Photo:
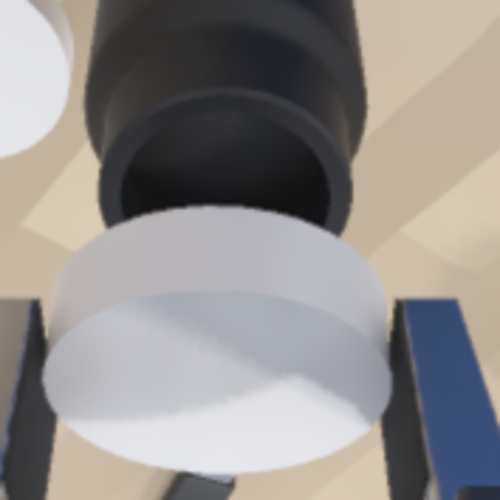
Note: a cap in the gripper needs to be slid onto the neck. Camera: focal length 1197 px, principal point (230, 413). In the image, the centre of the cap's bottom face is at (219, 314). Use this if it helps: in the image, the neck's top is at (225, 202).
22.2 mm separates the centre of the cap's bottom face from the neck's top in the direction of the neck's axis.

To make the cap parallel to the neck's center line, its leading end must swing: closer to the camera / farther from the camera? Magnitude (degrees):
13° farther
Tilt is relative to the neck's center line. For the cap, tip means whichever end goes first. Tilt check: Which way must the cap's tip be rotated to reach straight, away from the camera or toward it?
The tip must be rotated 13° away from the camera.
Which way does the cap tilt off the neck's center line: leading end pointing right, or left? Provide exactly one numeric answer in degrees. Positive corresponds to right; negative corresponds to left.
1
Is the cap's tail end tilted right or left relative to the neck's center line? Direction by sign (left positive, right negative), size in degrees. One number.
1
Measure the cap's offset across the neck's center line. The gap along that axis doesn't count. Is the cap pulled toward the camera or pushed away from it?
pushed
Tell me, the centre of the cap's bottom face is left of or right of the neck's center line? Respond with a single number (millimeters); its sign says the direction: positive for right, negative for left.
-0.7
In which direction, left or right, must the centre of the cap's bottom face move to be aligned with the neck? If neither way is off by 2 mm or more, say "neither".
neither
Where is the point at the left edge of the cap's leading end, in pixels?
(53, 311)
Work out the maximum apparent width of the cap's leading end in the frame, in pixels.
335
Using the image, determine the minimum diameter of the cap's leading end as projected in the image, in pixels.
193
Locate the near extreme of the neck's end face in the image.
(226, 95)
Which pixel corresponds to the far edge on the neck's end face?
(224, 295)
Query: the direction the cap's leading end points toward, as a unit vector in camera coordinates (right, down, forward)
[0.02, -0.86, 0.51]
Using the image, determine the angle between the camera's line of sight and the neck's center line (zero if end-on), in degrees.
37
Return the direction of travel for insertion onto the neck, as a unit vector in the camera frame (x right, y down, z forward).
[0.00, -0.73, 0.68]
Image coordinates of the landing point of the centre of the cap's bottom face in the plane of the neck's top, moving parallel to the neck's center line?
(220, 207)
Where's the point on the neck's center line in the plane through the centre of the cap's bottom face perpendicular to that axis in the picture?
(224, 309)
